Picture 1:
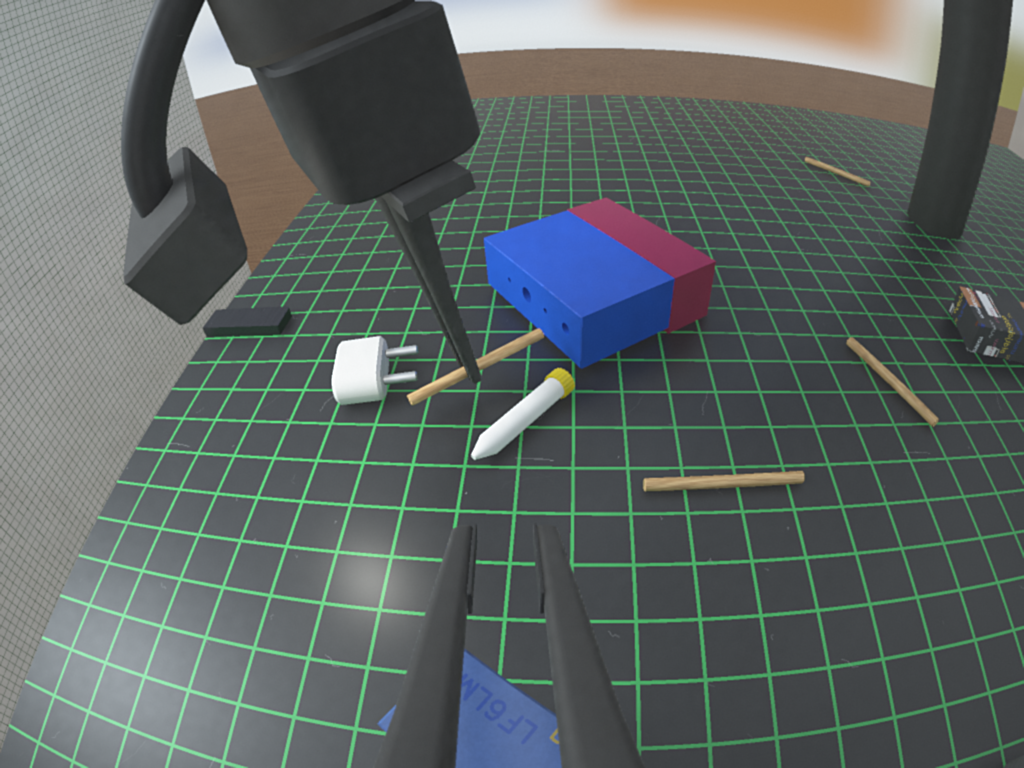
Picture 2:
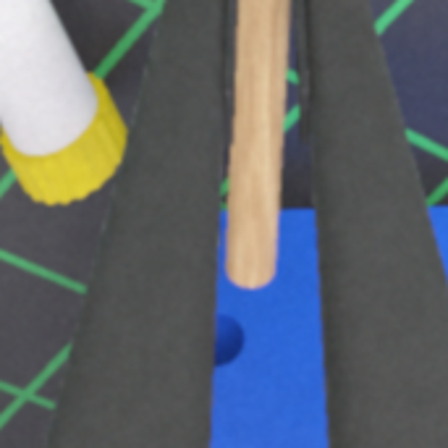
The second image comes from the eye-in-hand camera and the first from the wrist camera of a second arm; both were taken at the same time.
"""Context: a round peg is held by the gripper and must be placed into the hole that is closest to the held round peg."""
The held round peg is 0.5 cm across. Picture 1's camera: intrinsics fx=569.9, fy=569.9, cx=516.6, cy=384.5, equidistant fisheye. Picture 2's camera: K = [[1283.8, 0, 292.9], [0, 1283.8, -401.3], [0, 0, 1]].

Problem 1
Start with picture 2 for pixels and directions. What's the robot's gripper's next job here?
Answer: Tilt the round peg's rear end 3° left and 7° towards the camera, pivoting on its tip. Move the round peg 3.6 mm left. Then push it straight in.
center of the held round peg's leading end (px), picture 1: (541, 332)
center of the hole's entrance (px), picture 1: (565, 328)
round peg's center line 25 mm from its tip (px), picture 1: (493, 357)
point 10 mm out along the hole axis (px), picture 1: (547, 336)
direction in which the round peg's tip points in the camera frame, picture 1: [0.86, -0.46, 0.21]
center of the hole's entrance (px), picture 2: (216, 339)
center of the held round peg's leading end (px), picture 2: (250, 270)
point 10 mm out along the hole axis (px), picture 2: (214, 275)
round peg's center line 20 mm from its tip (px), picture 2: (258, 105)
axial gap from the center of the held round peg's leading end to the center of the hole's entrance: 10.6 mm
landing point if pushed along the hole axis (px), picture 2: (251, 338)
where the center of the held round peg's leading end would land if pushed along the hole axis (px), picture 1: (561, 324)

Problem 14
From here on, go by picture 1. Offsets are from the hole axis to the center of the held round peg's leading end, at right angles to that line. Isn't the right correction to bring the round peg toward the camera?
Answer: Yes

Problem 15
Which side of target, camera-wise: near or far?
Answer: Far.
